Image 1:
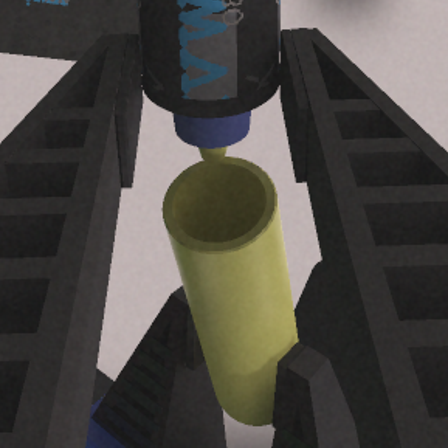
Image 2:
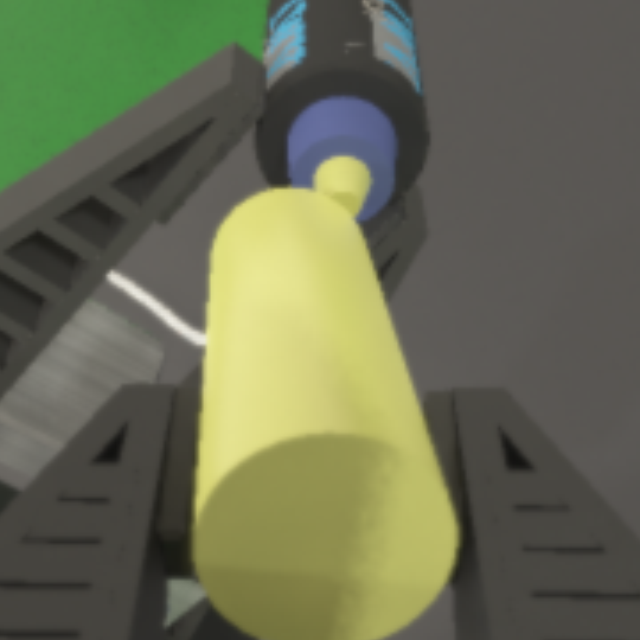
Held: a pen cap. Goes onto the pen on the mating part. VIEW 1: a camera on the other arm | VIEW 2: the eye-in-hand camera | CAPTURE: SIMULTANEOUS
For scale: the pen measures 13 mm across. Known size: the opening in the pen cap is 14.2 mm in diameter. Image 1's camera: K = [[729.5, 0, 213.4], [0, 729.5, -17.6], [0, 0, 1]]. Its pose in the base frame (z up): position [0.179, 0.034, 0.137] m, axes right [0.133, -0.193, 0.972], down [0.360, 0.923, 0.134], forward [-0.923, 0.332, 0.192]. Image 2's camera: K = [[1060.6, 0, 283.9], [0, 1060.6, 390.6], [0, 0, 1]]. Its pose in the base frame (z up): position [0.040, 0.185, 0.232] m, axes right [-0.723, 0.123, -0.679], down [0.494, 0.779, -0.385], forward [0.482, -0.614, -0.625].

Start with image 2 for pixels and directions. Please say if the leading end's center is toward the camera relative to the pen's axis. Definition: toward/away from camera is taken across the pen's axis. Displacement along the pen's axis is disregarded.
No
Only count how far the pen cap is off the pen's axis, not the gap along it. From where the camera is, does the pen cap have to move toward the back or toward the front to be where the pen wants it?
front
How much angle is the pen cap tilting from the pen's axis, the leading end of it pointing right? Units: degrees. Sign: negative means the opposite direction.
-4
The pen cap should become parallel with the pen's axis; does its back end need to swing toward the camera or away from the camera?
Away
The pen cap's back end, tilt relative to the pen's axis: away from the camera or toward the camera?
Toward
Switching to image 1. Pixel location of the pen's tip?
(213, 154)
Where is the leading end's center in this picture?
(219, 201)
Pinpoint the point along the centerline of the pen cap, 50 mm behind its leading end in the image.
(255, 364)
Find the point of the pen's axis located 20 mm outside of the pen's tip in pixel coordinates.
(216, 254)
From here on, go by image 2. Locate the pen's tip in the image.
(342, 206)
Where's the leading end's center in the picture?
(289, 262)
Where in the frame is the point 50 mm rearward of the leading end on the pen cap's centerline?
(320, 505)
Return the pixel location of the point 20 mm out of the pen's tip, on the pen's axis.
(345, 319)
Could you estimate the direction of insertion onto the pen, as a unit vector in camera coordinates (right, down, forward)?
[0.03, -0.68, 0.74]
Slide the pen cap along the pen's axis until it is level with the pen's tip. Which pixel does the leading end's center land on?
(289, 249)
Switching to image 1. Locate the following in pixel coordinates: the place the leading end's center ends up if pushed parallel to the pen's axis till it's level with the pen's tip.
(218, 187)
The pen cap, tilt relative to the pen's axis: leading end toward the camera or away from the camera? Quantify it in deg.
Toward, 15 deg
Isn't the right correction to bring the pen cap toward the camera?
No
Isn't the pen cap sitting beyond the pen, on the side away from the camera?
No
